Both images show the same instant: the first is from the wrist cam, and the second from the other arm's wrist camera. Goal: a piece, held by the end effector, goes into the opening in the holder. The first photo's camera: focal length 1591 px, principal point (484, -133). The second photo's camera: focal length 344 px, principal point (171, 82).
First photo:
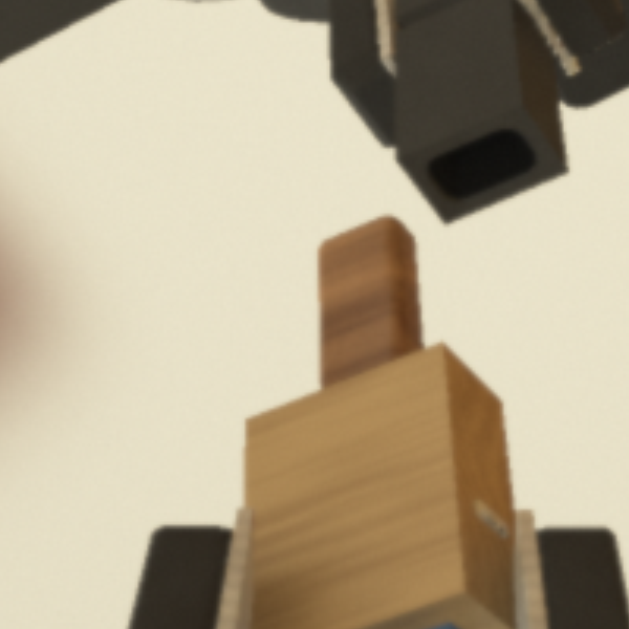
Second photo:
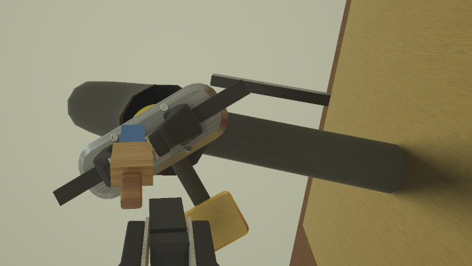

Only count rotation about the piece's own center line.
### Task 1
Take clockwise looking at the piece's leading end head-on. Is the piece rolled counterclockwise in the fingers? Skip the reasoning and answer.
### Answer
no
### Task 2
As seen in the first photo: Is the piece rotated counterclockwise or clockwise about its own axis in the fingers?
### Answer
counterclockwise
